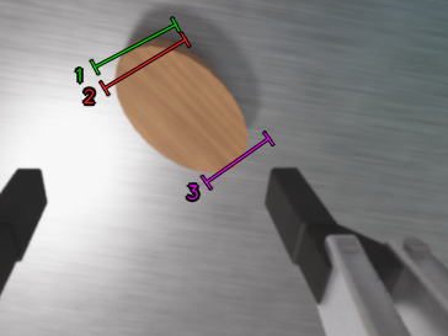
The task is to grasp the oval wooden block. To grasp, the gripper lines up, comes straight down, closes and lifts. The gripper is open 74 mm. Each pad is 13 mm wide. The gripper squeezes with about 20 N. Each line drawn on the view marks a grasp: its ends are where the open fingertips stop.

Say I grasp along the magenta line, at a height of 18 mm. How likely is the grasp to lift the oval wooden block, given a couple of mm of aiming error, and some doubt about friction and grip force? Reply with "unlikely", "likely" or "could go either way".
unlikely
